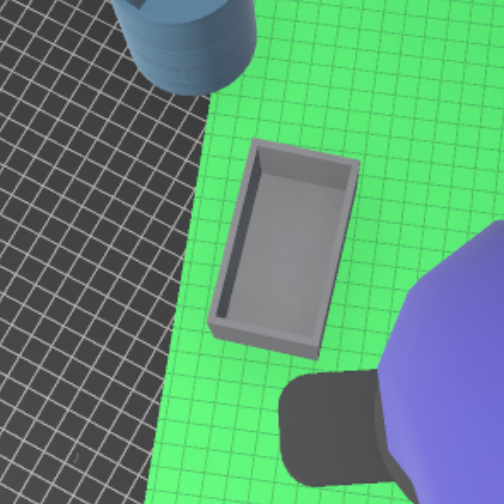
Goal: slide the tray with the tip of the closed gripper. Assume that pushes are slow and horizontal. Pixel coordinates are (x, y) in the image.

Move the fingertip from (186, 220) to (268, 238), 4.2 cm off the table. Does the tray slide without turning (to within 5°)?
Yes.
